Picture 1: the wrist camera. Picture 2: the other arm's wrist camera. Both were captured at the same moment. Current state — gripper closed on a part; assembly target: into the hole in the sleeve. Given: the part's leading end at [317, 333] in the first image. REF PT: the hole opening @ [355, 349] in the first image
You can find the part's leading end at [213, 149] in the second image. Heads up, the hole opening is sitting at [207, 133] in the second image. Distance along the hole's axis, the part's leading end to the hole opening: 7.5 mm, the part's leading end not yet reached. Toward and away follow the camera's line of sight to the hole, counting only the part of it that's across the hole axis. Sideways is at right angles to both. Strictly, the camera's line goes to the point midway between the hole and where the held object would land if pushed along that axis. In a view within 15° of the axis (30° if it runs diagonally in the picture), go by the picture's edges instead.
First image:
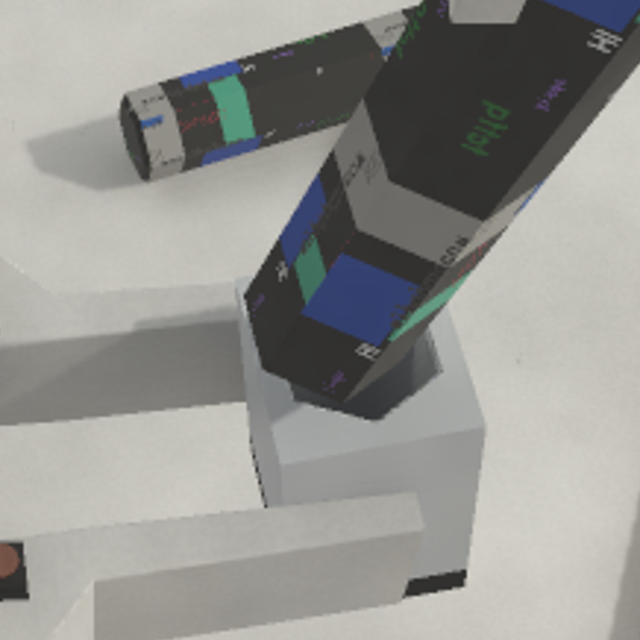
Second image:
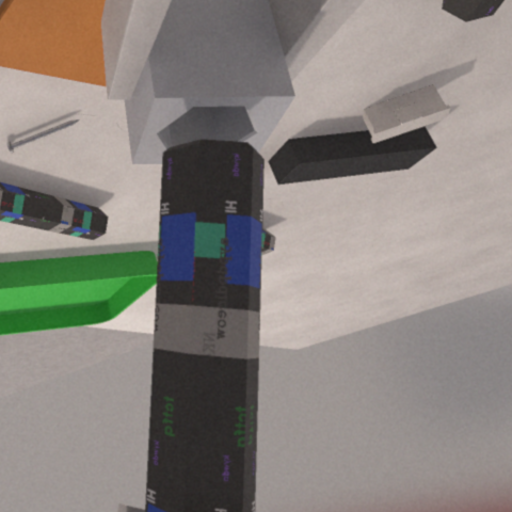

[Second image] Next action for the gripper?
Tilt the part's tail end 12° to the right and 17° toward the viewer, pivoting on its leading end. Twist it 2° clockwise, as seen from its tail end. Shift the part 0.5 mm to the left and 5.1 mm away from the viewer. Then slide it straight in.
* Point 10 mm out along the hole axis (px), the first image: [356, 304]
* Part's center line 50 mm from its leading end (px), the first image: [499, 75]
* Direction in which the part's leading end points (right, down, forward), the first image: [-0.19, 0.49, 0.85]
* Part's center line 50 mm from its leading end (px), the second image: [203, 406]
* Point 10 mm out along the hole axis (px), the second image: [215, 173]
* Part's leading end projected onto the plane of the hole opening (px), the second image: [207, 119]
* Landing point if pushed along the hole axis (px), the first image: [318, 366]
